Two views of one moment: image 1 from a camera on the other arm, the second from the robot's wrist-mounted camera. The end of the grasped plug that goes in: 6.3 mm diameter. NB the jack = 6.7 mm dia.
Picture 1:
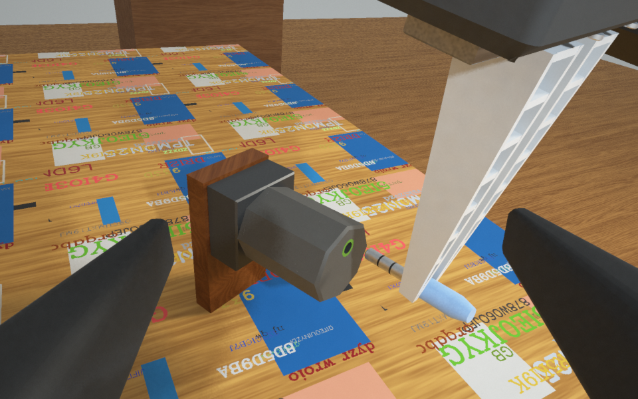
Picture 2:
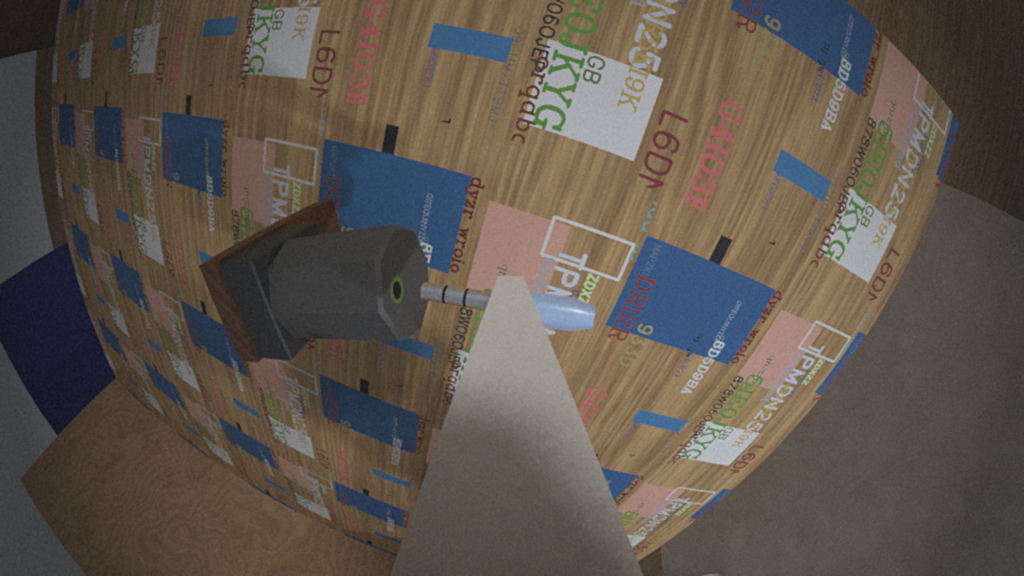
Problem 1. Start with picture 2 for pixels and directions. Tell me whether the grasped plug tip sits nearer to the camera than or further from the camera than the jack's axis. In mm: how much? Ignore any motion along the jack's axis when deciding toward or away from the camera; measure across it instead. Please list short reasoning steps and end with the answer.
Picture 2: tip at (421, 290), jack at (397, 290)
Picture 1: tip at (367, 252), jack at (348, 247)
Let g be the gap along the axis, d the offset away from picture 2's camera, and s the offset downward in picture 2
s ≈ 0.5 mm
In picture 2 it looks 8.7 mm out along the axis: 0.88 g + 0.48 d = 8.7
In picture 1 it looks -2.5 mm across the axis (down is positive): 0.97 d + 0.25 s = -2.5
Solving: g = 11.4 mm, d = -2.7 mm
Final answer: Nearer, 2.7 mm
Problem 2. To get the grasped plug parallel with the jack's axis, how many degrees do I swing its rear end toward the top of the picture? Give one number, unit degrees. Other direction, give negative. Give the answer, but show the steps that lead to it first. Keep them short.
Tip at (421, 290)
50 mm back along its center line: (564, 313)
If it were straight, that would be at (565, 284)
The difference has a component of 28.4 px toward the bottom of the picture
At about 3.1 px/mm, that's 28.4 / 3.1 = 9.2 mm
Its rear end leans asin(9.2 / 50) = 11° that way, so its tip points toward the top of the picture
Final answer: 11
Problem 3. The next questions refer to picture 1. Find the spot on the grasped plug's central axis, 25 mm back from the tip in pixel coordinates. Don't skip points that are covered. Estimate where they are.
(406, 276)
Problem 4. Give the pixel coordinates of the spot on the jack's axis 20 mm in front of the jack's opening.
(380, 265)
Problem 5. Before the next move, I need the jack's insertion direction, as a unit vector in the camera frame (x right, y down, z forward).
[-0.78, -0.38, 0.50]
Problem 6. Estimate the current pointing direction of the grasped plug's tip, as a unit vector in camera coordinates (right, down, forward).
[-0.67, -0.38, 0.64]
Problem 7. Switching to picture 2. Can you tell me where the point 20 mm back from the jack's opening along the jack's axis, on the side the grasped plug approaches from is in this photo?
(447, 288)
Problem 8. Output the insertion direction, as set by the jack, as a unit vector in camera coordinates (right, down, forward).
[-0.98, 0.04, 0.19]
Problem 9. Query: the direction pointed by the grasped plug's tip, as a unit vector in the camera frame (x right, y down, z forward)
[-0.97, -0.15, 0.17]
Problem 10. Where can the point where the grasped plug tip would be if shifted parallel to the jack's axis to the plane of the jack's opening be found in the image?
(393, 291)
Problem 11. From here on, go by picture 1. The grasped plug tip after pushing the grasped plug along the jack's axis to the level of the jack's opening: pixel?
(349, 243)
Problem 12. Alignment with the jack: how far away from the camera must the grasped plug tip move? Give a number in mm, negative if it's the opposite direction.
1.1
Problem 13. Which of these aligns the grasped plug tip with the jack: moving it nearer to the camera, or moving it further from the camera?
Further
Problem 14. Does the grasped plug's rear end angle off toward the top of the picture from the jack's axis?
No
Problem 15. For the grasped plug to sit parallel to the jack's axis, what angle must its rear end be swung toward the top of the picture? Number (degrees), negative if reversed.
3
